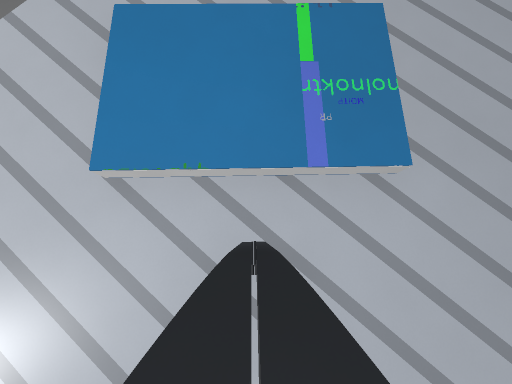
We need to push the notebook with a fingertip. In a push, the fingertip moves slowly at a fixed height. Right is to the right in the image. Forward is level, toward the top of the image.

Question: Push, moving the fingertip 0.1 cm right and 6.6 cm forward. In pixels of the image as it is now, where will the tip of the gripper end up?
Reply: (255, 114)

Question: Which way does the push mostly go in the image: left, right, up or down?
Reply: up

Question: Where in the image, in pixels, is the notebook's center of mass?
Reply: (251, 86)

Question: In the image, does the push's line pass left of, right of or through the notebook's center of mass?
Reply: Through it

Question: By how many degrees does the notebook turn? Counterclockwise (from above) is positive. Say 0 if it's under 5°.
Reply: 0

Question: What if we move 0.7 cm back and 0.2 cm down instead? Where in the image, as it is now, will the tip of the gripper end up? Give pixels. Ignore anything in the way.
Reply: (253, 262)

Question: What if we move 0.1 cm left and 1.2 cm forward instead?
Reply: (251, 219)
